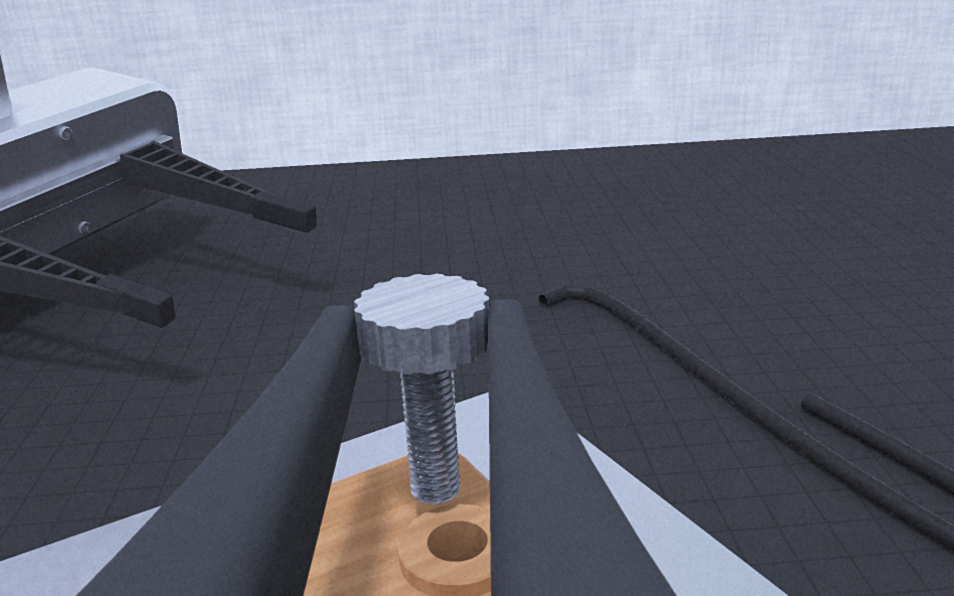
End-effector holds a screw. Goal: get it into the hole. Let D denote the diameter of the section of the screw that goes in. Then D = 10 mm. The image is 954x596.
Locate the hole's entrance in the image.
(457, 540)

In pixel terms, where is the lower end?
(435, 490)

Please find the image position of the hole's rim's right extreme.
(487, 538)

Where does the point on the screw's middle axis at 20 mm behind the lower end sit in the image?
(429, 402)

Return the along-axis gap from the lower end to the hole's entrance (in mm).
2

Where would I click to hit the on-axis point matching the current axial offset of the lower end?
(456, 530)

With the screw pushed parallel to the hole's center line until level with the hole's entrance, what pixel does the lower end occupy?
(436, 500)

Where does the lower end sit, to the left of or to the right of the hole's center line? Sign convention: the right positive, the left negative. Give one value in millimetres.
-3

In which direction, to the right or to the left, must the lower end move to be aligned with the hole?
right

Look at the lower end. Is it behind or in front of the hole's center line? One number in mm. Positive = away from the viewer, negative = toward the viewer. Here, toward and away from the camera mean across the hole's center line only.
12

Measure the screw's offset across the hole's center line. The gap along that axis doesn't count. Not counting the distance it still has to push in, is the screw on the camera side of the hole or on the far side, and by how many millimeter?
On the far side, 12 mm.
